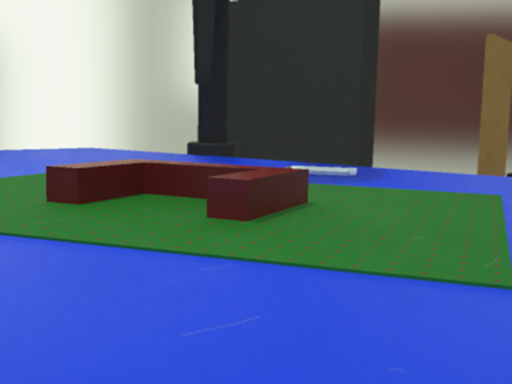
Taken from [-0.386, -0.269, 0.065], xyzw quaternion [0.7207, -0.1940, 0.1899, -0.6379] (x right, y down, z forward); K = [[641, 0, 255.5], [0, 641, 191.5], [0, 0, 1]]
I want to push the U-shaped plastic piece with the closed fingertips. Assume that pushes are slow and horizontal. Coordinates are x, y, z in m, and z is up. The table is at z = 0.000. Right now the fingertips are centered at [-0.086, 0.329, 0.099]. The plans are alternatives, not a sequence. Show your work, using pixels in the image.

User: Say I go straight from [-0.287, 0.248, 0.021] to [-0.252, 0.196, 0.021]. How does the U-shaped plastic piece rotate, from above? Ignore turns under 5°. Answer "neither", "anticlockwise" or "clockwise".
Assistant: Center of mass: [190, 183]
Path: [13, 170] to [78, 174]
Looking along the push, its line passes 0.063 m right of the center of mass.
Pushing on the right turns it counterclockwise.
Answer: anticlockwise

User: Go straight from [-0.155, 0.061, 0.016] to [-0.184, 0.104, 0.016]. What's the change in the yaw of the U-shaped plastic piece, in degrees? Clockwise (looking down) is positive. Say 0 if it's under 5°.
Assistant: Center of mass: [190, 183]
Path: [293, 198] to [220, 192]
Looking along the push, its line passes 0.057 m left of the center of mass.
Pushing on the left turns it clockwise.
Answer: 10
